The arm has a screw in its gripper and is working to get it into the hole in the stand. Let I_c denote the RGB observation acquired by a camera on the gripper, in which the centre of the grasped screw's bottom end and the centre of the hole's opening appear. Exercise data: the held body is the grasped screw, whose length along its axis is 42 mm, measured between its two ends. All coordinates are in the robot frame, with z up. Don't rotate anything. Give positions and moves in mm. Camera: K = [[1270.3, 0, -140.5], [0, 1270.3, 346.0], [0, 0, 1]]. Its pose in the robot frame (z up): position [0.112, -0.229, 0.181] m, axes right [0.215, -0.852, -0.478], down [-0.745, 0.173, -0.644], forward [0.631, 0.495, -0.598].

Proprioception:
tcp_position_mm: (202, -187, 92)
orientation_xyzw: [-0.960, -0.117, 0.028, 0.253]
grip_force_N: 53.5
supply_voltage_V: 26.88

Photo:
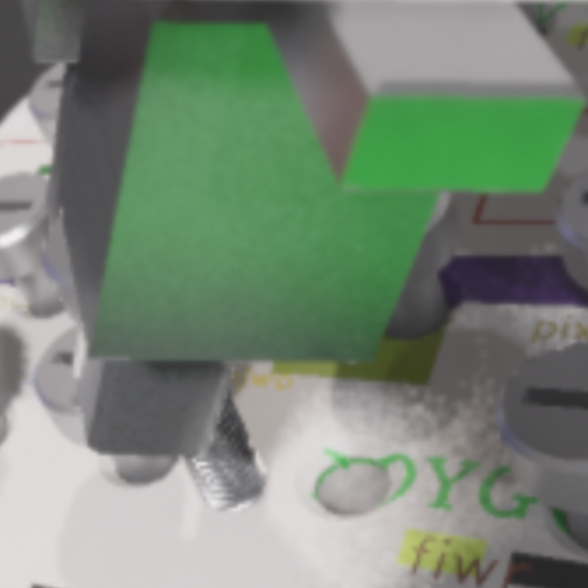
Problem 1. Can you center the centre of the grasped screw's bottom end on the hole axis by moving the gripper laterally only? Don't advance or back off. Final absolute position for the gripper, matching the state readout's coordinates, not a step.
(202, -199, 92)
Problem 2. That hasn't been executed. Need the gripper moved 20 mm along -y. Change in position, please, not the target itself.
(0, -20, 0)
